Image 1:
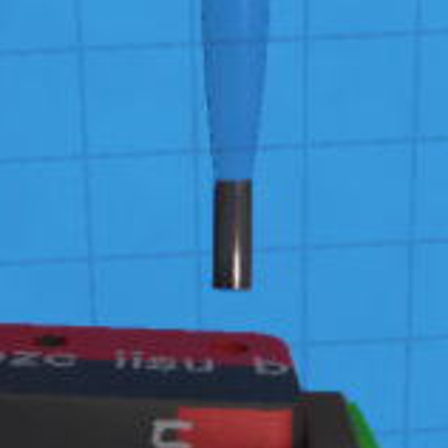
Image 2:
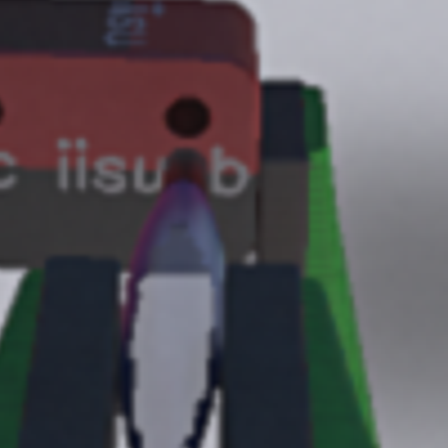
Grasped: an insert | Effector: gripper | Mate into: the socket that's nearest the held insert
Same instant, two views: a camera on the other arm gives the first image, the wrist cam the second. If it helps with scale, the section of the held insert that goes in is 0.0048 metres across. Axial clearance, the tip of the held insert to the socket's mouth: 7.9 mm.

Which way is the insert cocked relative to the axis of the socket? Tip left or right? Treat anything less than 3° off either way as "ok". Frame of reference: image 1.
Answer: ok

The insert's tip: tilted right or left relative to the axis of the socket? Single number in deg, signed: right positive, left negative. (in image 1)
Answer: 2

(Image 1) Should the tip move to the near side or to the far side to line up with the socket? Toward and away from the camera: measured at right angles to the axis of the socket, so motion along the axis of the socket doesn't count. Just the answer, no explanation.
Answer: far side

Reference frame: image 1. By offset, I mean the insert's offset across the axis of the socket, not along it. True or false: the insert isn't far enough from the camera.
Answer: True

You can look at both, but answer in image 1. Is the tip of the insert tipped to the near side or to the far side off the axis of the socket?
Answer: near side

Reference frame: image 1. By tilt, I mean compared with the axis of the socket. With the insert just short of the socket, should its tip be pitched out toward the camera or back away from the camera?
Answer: Back away from the camera

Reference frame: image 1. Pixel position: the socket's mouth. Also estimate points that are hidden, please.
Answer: (228,347)

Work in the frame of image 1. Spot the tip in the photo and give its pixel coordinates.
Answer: (231,289)

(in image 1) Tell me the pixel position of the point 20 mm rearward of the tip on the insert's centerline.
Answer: (234,124)

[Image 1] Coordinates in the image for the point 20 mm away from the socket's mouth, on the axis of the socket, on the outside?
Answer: (235,187)

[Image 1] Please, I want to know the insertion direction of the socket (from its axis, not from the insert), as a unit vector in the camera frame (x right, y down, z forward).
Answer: [-0.03, 0.99, 0.15]

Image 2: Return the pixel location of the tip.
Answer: (185,168)

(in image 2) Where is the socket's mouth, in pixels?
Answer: (187,117)

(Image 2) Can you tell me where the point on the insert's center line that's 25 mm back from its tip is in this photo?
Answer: (180,240)

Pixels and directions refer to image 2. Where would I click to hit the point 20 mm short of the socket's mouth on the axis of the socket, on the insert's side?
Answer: (185,210)

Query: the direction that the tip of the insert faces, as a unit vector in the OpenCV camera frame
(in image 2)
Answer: [0.02, -0.11, 0.99]

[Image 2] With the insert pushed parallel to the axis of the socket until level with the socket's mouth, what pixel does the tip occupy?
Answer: (186,133)

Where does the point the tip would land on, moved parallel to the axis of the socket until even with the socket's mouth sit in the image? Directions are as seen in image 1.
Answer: (229,352)
